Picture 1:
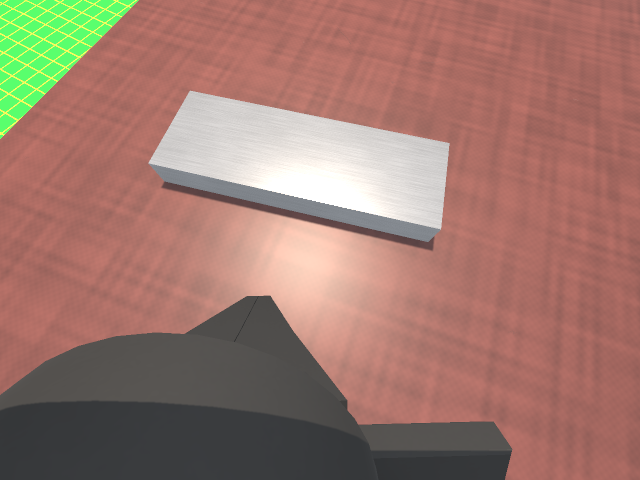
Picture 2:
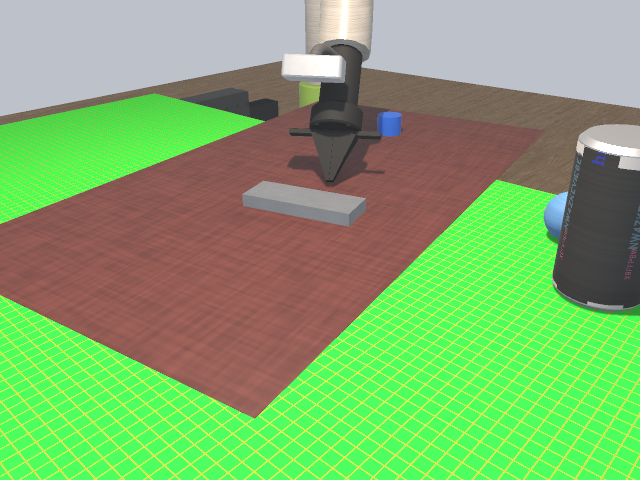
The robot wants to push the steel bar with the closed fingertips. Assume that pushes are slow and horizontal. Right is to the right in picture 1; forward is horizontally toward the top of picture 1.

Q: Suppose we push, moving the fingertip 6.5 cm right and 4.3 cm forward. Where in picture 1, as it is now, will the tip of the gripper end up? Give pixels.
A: (423, 200)

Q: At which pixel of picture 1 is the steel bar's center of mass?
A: (303, 162)

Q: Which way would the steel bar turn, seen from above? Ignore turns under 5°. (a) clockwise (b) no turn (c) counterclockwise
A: c
